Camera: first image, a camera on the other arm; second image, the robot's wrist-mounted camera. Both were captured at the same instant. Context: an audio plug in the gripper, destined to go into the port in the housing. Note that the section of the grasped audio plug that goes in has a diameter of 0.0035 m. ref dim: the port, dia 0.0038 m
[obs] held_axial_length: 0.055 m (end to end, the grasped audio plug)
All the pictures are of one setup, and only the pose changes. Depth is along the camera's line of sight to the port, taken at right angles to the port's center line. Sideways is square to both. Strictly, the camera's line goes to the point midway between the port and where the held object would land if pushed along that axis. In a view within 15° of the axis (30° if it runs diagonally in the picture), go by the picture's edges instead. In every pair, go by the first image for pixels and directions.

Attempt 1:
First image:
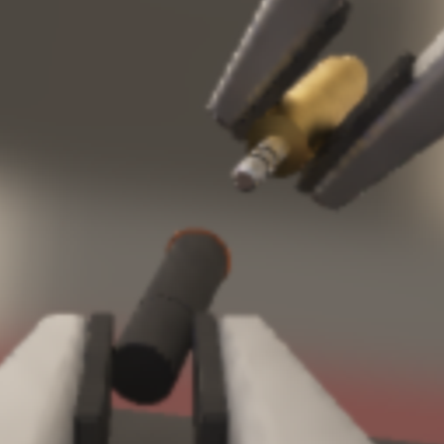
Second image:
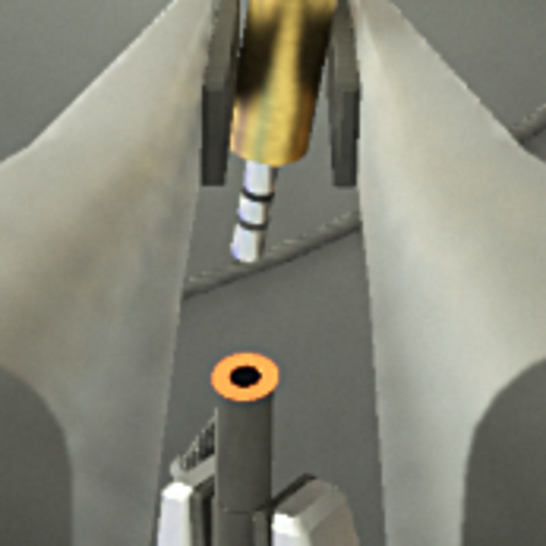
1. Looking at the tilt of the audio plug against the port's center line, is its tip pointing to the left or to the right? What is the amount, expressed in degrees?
Left, 8°

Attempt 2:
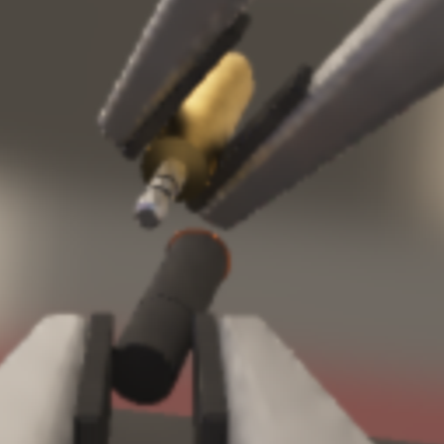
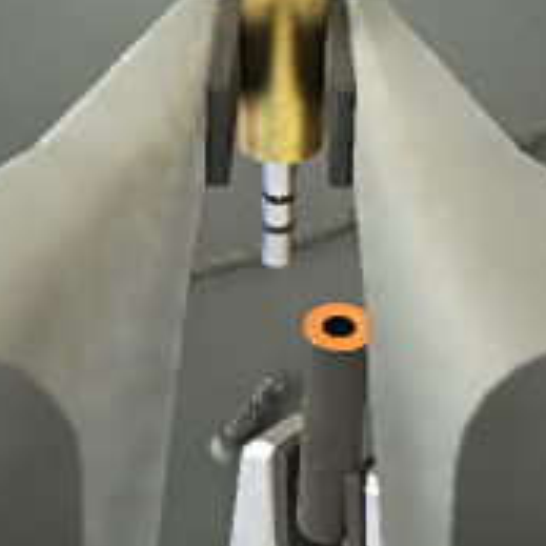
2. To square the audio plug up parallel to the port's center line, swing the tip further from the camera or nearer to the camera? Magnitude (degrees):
0°
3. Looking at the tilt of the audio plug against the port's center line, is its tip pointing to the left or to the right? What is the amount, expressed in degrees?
Right, 1°

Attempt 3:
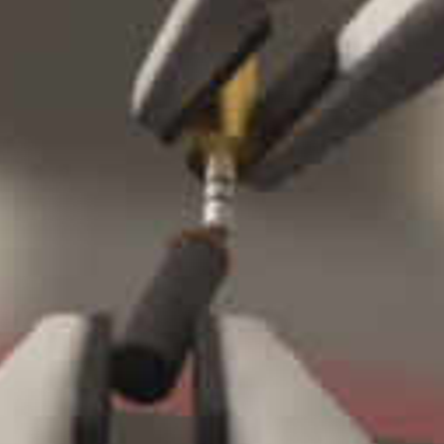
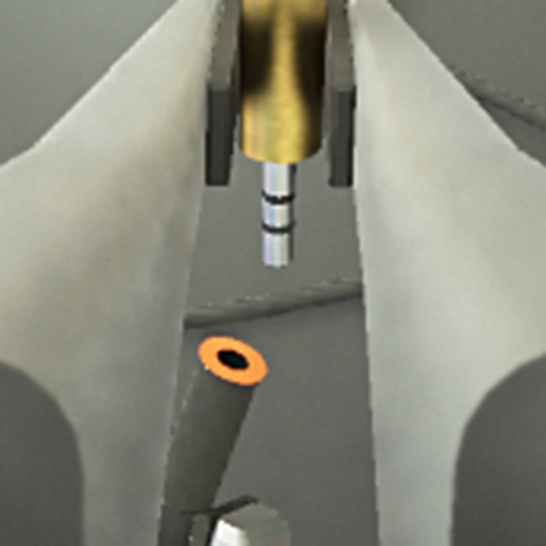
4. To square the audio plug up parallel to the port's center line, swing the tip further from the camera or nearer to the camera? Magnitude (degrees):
Nearer, 12°
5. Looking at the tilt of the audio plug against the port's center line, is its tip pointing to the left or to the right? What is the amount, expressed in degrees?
Right, 16°
